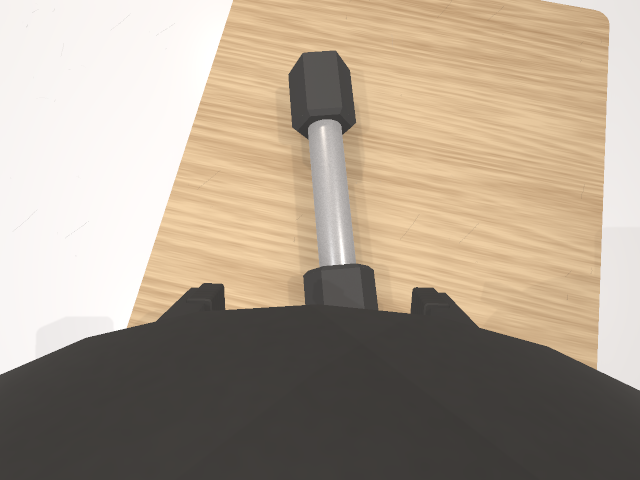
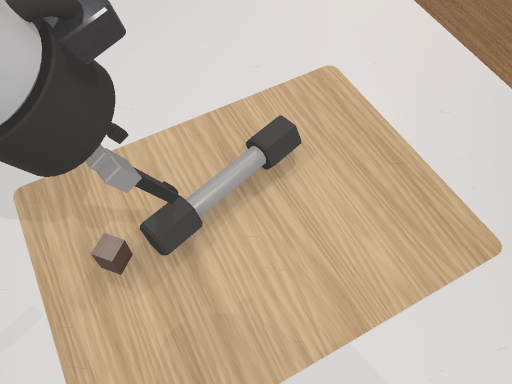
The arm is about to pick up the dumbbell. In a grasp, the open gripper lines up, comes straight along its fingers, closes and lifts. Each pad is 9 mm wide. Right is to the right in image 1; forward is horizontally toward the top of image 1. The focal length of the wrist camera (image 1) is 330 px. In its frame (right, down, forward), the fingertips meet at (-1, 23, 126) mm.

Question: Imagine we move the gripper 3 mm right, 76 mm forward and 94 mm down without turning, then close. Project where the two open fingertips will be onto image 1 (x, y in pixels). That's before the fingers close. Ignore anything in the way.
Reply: (271, 193) and (371, 195)

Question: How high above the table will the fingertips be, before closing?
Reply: 12 mm

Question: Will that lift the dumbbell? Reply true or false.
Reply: true

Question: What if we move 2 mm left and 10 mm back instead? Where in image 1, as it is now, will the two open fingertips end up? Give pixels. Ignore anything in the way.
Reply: (219, 326) and (408, 329)

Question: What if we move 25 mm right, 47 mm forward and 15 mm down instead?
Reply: (296, 195) and (451, 198)

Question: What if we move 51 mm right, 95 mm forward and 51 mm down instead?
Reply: (343, 138) and (463, 141)
